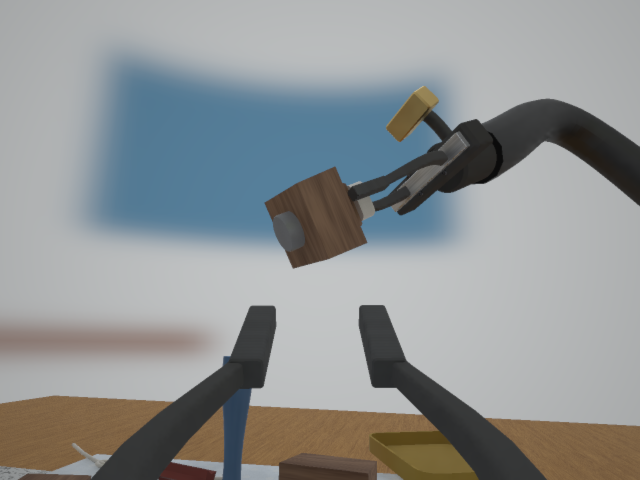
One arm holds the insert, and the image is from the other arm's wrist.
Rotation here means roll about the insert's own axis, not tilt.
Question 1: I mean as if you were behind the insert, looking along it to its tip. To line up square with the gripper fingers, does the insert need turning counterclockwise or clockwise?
Clockwise
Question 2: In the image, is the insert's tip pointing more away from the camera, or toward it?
Toward
